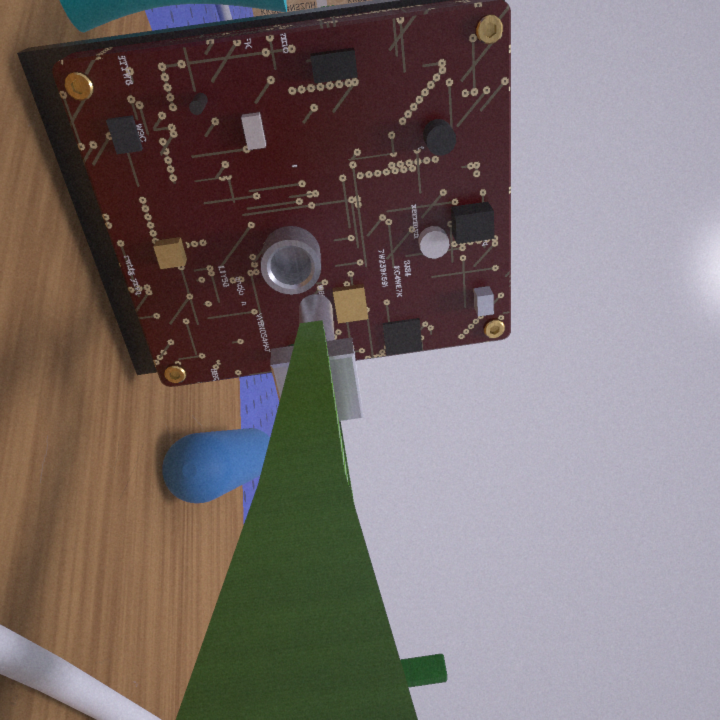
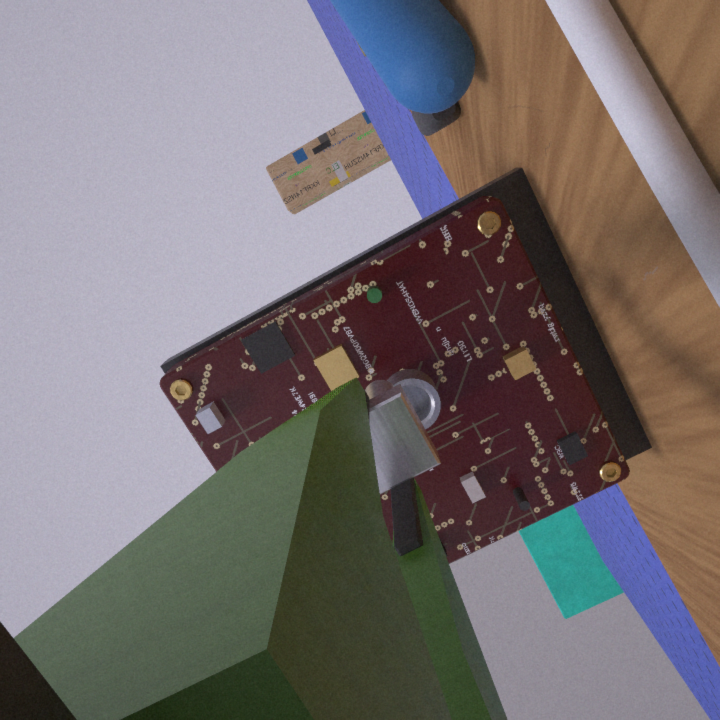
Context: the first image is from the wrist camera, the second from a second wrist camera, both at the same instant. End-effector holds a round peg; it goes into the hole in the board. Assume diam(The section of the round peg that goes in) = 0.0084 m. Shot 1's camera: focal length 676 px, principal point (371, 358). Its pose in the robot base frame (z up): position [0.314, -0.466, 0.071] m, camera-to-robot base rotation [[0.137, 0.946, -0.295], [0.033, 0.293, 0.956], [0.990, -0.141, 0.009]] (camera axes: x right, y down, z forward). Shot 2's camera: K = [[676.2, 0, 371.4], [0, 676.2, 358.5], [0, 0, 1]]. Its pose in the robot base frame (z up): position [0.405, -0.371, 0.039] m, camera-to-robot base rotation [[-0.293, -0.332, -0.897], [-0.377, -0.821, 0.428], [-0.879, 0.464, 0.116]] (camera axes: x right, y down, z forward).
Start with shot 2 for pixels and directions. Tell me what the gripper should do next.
Move the round peg 7.5 mm to the right and 6.6 mm away from the viewer. Then push it straight in.
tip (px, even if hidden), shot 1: (315, 307)
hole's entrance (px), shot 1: (291, 267)
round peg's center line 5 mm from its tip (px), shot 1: (315, 317)
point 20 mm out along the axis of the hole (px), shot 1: (289, 305)
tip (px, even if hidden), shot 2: (380, 395)
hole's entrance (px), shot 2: (411, 406)
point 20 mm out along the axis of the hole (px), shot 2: (417, 434)
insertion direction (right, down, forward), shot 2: [-0.01, -0.27, 0.96]
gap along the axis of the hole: 6.7 mm
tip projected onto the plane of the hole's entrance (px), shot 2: (380, 386)
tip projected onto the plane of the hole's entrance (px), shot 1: (315, 295)
